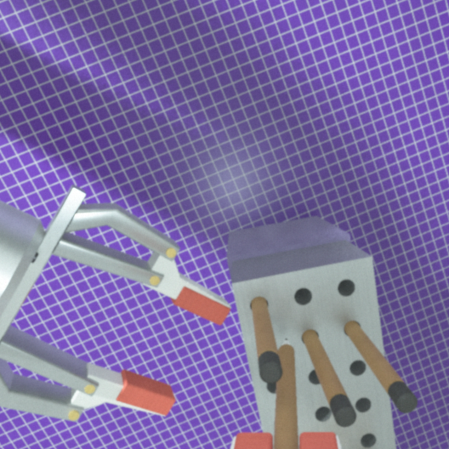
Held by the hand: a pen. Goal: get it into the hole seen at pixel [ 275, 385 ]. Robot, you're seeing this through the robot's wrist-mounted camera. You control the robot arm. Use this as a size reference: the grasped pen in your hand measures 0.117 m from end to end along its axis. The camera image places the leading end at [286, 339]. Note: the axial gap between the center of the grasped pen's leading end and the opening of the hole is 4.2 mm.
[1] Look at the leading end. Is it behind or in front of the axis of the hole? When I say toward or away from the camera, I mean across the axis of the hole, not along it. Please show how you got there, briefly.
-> Leading end at [286, 339], hole at [275, 385]
Gap along the axis ≈ 4.2 mm
Pushed straight in, it lands at [285, 336]
Its miss has a component of 45.7 px toward the viewer
Scale that way ≈ 1.8 px/mm
Offset = 45.7 / 1.8 = 25.4 mm
So: In front

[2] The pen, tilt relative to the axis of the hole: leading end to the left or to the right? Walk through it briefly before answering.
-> Leading end at [286, 339]
50 mm back along its center line: [286, 386]
If it were straight, that would be at [300, 385]
The difference has a component of 13.8 px to the left
At about 2.57 px/mm, that's 13.8 / 2.57 = 5.4 mm
Its back end leans asin(5.4 / 50) = 6° that way, so its leading end points to the right
So: Right

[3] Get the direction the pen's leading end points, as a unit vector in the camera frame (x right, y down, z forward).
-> [-0.03, -0.24, 0.97]
